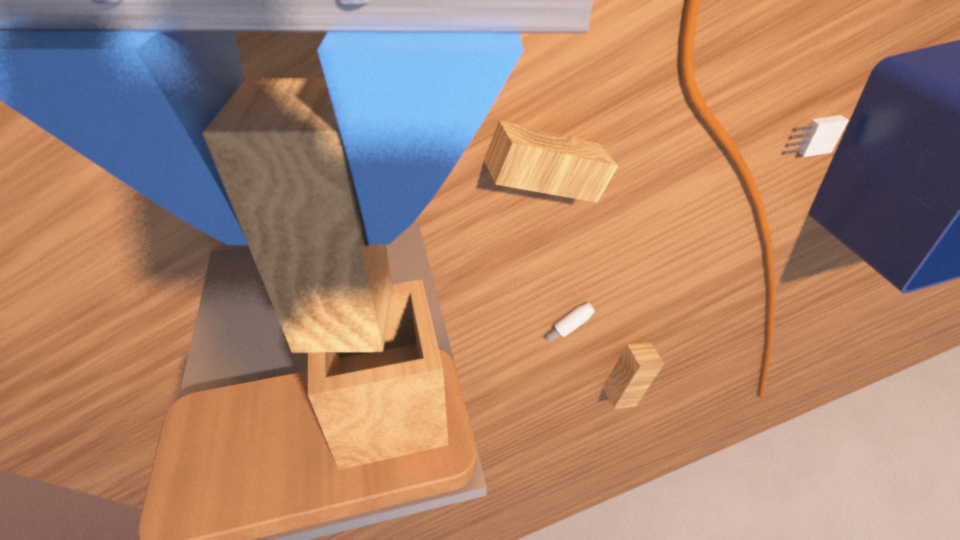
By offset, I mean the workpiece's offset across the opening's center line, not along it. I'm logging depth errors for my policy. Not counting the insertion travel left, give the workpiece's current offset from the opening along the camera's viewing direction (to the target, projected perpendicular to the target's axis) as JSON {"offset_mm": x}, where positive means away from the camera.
{"offset_mm": -4.8}

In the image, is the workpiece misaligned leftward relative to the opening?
Yes

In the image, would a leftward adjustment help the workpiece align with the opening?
No

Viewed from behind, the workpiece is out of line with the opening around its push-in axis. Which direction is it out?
Clockwise

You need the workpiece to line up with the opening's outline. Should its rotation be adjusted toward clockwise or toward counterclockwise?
It should be adjusted toward counterclockwise.
